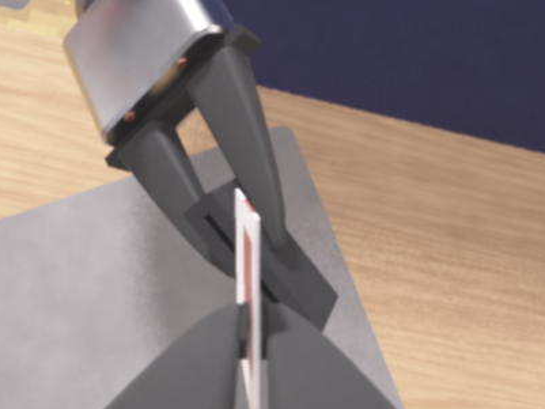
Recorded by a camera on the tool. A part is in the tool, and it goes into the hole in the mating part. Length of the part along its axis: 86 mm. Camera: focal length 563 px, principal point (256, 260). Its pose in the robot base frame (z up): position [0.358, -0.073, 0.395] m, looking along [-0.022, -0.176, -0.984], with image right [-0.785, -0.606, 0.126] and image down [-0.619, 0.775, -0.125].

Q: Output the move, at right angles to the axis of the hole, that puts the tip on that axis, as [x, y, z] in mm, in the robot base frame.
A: [-6.7, 1.9, -0.8]
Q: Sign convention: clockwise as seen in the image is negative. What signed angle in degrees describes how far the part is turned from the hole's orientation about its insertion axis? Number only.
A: -39
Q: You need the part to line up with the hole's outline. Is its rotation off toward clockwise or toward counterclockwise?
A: It's off toward clockwise.
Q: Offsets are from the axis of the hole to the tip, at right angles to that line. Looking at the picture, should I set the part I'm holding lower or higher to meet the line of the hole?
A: lower
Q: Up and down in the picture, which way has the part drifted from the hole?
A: Up
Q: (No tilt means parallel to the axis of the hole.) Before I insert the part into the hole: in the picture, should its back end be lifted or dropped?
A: Dropped
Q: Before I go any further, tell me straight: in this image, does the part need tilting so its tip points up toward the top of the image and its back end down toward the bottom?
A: Yes
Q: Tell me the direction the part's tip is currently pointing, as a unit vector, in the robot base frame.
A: [0.17, -0.28, -0.95]
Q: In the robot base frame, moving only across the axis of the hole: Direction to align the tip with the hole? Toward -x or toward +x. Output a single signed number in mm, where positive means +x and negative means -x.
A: -6.7
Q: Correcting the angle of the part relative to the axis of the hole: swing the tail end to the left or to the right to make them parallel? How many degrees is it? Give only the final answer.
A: 22 degrees left
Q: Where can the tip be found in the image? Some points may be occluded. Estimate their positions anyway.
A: (237, 262)
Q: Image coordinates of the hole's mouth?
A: (252, 273)
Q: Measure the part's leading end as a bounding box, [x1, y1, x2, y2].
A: [235, 192, 239, 328]
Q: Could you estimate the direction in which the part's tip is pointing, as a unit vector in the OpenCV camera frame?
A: [-0.08, -0.20, 0.98]
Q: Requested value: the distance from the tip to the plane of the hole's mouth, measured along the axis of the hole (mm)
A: 4.2
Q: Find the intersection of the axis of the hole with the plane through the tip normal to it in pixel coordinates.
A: (248, 277)
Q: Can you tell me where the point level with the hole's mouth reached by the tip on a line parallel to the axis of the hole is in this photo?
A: (241, 258)
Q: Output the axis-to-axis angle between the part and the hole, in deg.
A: 23
